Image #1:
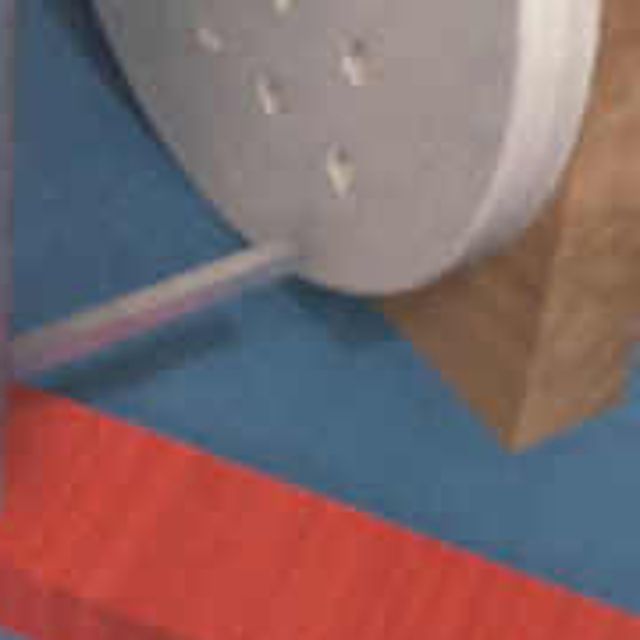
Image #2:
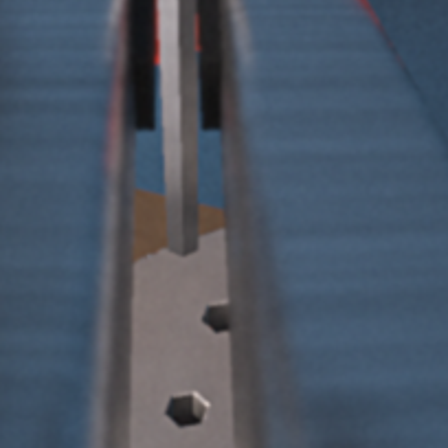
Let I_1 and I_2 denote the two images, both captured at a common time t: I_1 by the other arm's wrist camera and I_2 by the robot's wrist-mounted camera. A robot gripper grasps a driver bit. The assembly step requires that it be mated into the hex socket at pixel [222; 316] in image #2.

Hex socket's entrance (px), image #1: x=342, y=170
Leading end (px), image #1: x=298, y=250
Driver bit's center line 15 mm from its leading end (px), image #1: x=142, y=310
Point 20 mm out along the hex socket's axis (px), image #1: x=139, y=243
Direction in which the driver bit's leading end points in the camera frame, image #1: [0.81, -0.26, 0.52]
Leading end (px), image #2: x=183, y=245
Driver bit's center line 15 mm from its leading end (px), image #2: x=180, y=140
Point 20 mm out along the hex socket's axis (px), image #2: x=227, y=187
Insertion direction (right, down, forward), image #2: [0.00, 0.78, 0.63]
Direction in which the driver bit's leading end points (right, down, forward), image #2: [0.01, 0.78, 0.63]
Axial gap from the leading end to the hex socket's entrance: 7 mm
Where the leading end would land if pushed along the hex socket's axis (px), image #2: x=183, y=289
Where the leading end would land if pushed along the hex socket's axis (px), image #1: x=372, y=223
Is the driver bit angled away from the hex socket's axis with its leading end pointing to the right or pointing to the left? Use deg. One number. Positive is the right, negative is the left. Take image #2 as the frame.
1
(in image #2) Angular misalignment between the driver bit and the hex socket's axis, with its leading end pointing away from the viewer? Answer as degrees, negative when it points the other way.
0
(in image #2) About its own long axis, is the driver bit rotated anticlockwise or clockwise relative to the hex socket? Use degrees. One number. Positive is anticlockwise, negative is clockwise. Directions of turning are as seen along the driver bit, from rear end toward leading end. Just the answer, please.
19
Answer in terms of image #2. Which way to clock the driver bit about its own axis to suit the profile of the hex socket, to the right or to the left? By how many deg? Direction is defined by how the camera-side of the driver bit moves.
19° left
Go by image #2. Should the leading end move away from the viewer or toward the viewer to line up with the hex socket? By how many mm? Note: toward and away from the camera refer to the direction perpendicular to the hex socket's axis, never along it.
3 mm toward
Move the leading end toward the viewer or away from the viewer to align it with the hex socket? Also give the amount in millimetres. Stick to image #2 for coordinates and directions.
3 mm toward
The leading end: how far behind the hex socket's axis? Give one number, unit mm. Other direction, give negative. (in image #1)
-2
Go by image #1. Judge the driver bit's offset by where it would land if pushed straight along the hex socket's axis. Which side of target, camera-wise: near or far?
Near.
